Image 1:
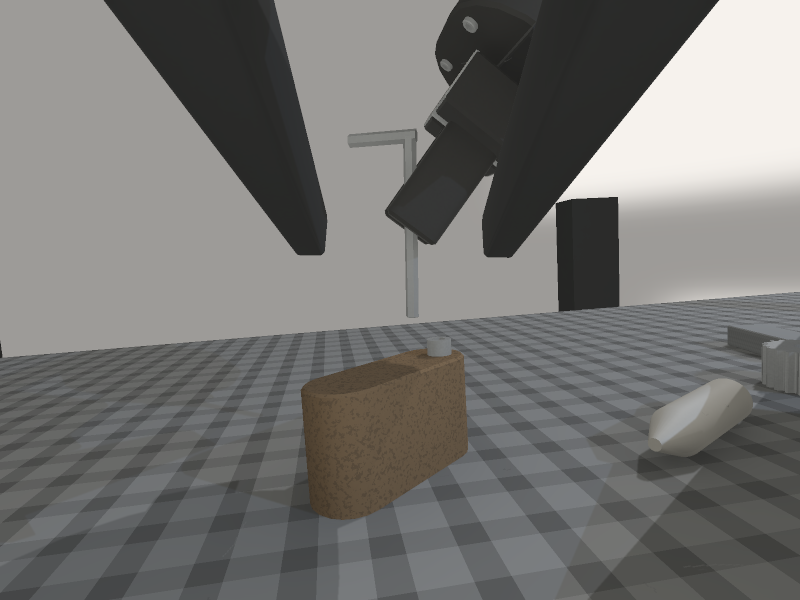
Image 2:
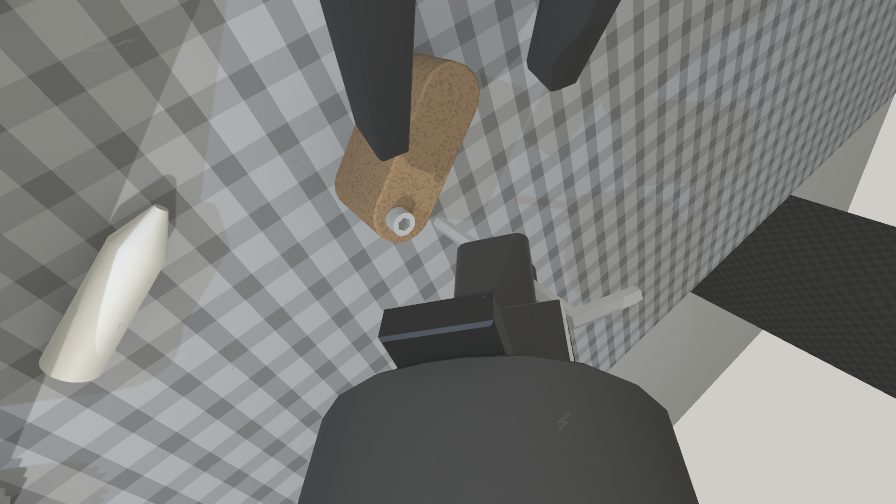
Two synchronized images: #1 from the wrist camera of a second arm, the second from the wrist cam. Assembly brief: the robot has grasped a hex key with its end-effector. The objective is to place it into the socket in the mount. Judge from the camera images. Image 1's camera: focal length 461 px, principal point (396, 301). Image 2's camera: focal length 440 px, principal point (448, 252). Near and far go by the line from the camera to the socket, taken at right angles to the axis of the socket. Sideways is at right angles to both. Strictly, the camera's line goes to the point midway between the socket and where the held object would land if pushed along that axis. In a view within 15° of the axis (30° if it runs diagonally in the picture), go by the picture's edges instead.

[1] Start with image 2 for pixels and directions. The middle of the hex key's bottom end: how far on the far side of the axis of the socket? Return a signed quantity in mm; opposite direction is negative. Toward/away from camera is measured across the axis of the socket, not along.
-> 4.8
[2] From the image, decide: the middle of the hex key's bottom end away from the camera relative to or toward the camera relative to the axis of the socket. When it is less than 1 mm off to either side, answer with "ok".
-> away
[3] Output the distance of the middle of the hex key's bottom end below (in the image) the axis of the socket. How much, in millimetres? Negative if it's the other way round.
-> -7.9
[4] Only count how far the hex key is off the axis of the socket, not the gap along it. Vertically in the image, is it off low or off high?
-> High
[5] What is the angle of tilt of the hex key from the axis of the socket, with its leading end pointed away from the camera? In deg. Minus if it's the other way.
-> 3
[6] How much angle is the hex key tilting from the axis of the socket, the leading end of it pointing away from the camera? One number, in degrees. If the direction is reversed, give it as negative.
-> 3
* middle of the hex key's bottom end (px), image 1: (412, 317)
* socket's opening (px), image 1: (438, 338)
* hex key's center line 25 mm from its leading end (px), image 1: (411, 248)
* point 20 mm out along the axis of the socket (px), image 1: (435, 284)
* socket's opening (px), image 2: (404, 224)
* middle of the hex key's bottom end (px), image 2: (438, 222)
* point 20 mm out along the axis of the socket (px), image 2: (435, 248)
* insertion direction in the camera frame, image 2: [-0.56, -0.43, 0.70]
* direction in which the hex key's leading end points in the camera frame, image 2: [-0.52, -0.41, 0.75]
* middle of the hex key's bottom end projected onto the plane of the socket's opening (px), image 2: (425, 212)
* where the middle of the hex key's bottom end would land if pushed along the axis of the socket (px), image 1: (413, 340)
